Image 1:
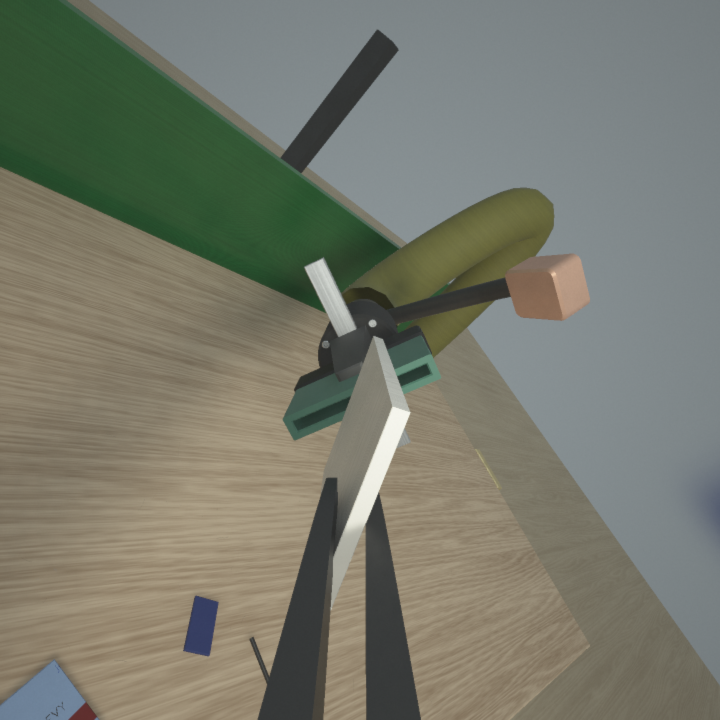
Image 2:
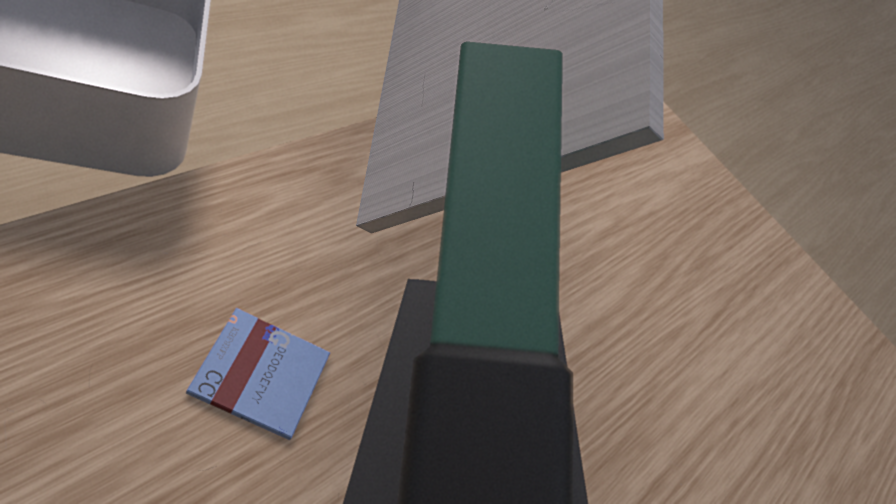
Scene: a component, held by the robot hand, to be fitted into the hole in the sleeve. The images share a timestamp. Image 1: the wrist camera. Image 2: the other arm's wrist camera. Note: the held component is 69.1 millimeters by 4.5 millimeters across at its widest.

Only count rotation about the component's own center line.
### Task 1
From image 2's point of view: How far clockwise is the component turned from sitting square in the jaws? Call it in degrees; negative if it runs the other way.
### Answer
-20
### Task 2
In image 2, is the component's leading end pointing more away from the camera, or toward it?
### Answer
Toward
